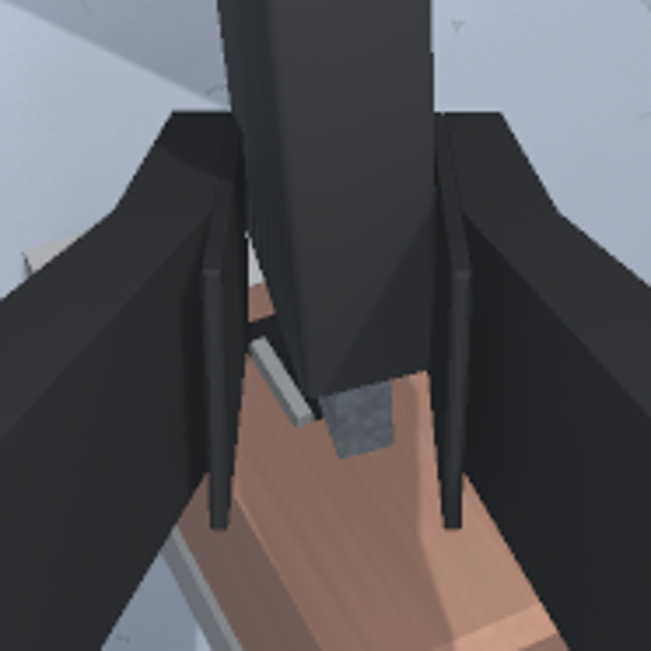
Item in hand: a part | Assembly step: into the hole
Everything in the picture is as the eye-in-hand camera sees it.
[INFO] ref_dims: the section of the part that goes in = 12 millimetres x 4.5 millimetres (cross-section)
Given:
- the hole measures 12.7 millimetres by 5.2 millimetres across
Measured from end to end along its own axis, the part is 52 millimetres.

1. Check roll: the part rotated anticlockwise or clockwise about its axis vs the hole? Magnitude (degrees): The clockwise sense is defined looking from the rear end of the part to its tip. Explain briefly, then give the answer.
Across its tip, its midline runs from [318, 403] to [373, 390]
Matched to the hole, that would run from [320, 407] to [371, 386]
So it's rolled about 11° clockwise
Answer: 11° clockwise
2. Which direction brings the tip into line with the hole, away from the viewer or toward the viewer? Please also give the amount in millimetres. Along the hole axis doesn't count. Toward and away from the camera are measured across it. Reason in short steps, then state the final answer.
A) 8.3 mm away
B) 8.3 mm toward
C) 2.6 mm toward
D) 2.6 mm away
Tip at [346, 396], hole at [290, 367]
Gap along the axis ≈ 5.9 mm
Pushed straight in, it lands at [345, 442]
Its miss has a component of 76.1 px toward the viewer
Scale that way ≈ 9.12 px/mm
Offset = 76.1 / 9.12 = 8.3 mm
Answer: A
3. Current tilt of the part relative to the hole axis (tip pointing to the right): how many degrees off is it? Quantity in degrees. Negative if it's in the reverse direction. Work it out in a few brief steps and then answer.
Tip at [346, 396]
30 mm back along its center line: [324, 116]
If it were straight, that would be at [349, 108]
The difference has a component of 24.7 px to the left
At about 14.9 px/mm, that's 24.7 / 14.9 = 1.7 mm
Its rear end leans asin(1.7 / 30) = 3° that way, so its tip points to the right
Answer: +3
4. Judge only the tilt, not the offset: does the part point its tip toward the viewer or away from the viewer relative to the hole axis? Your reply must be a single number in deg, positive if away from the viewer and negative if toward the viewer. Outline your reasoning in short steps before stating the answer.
If it were straight, the part would be seen about 40° from end-on
It's seen about 39° from end-on
Its rear end leans 40 - 39 = 1° toward the viewer, so its tip points away from the viewer
Answer: +1
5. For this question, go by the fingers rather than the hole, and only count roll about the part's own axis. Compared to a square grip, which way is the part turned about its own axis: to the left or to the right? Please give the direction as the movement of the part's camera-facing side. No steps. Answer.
Right
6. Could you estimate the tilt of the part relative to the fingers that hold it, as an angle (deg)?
67
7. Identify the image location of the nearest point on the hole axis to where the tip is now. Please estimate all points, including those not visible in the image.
[289, 320]
